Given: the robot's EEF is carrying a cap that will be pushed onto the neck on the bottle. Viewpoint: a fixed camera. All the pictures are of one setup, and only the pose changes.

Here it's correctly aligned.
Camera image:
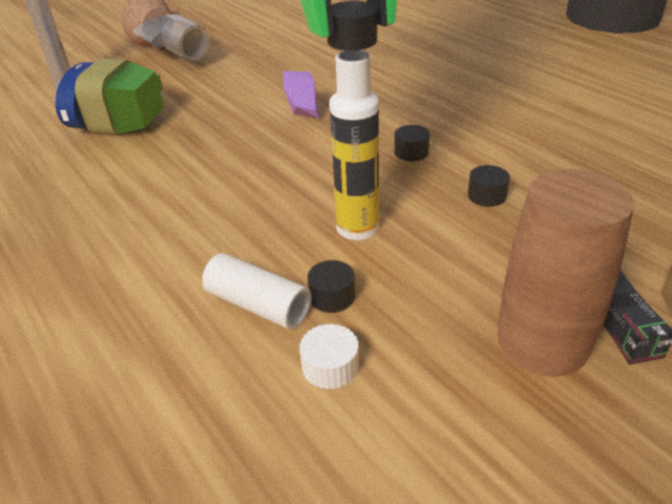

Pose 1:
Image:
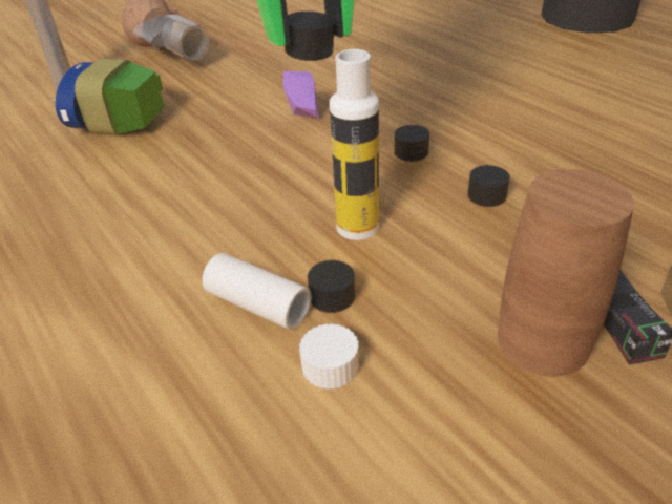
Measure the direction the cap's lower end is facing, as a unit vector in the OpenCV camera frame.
[-0.05, 0.76, 0.65]

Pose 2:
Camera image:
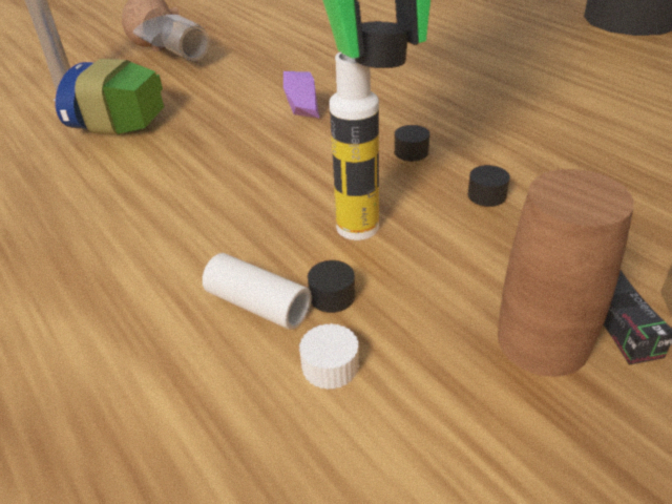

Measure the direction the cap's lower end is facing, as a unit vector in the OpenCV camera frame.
[-0.03, 0.83, 0.55]

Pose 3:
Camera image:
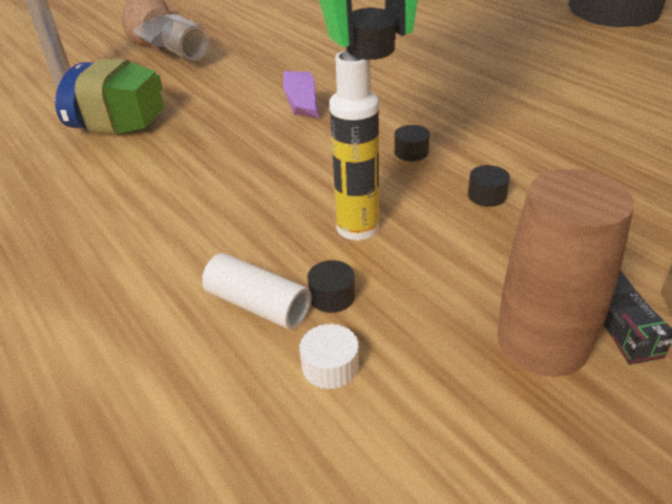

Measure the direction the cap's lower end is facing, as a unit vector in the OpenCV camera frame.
[0.02, 0.71, 0.71]

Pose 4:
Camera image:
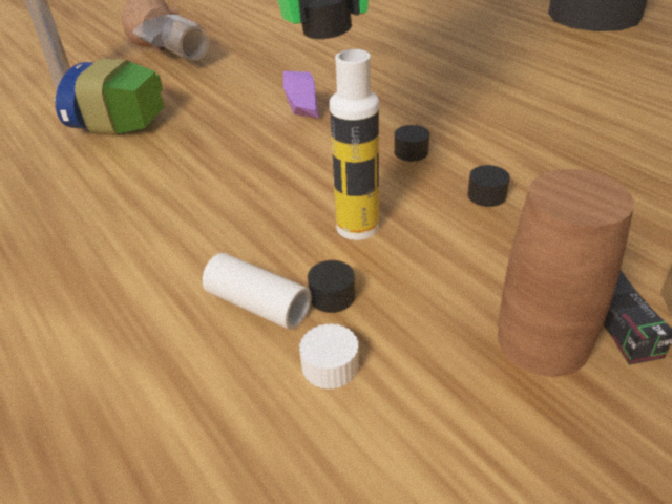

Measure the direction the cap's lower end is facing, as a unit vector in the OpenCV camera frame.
[0.13, 0.74, 0.66]
